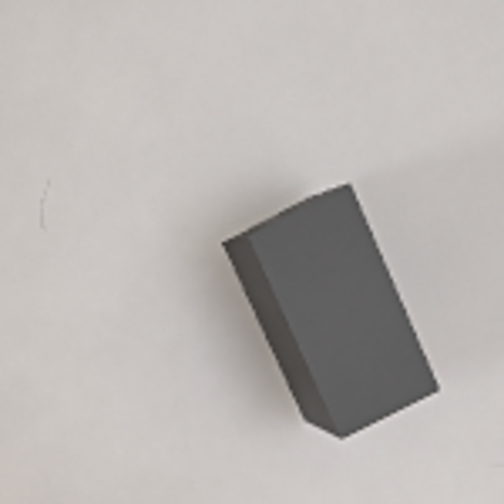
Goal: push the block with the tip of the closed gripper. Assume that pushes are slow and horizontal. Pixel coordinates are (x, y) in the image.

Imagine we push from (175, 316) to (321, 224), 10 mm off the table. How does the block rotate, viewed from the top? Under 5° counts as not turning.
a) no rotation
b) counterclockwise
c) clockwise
c
